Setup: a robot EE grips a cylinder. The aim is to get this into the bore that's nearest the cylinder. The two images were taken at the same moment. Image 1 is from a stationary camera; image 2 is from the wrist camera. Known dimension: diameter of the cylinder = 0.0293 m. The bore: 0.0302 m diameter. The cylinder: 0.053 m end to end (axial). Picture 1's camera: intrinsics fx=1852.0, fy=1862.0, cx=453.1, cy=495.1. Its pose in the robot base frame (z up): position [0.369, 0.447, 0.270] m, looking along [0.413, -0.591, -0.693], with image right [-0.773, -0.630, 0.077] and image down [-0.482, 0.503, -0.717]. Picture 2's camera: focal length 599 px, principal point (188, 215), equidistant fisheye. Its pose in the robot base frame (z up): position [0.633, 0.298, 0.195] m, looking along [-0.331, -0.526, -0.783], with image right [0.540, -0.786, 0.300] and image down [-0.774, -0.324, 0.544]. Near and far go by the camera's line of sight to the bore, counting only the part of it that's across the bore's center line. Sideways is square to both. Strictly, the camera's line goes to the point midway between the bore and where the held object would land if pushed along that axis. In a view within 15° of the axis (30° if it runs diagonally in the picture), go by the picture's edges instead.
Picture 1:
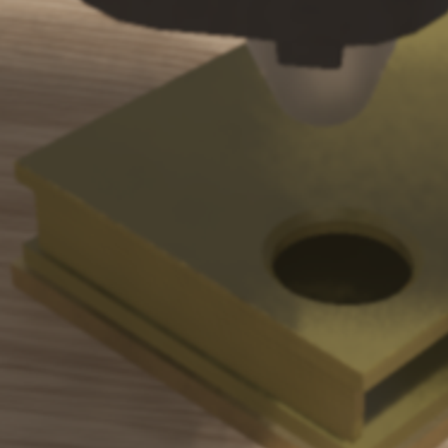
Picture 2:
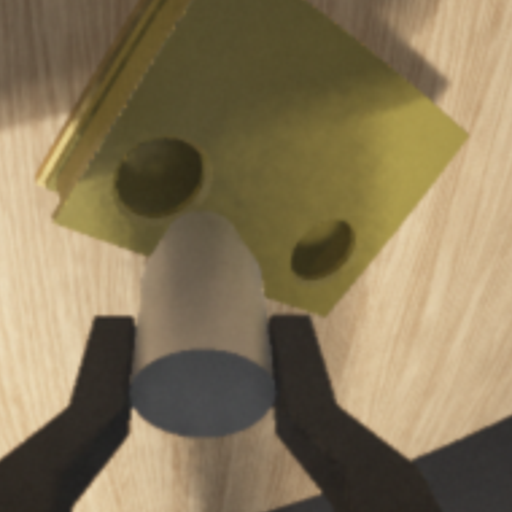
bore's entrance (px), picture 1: (343, 255)
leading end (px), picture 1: (323, 87)
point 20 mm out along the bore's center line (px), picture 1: (346, 175)
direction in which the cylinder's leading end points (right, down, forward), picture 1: [-0.04, 0.47, 0.88]
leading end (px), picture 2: (201, 240)
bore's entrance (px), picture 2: (163, 182)
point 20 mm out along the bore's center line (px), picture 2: (181, 216)
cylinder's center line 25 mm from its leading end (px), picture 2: (202, 304)
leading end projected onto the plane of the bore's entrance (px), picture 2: (162, 168)
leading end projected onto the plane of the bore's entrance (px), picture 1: (317, 252)
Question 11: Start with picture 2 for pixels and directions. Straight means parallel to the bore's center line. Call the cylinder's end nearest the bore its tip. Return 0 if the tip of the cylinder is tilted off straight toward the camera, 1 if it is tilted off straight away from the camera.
1
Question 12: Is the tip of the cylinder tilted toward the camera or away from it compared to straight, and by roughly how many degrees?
Away from the camera, 8°
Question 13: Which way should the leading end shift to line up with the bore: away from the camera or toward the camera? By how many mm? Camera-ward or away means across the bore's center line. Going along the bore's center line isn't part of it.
away, 5.0 mm
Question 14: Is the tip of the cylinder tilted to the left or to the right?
The tip is tilted to the right.
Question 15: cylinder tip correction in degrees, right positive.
-17
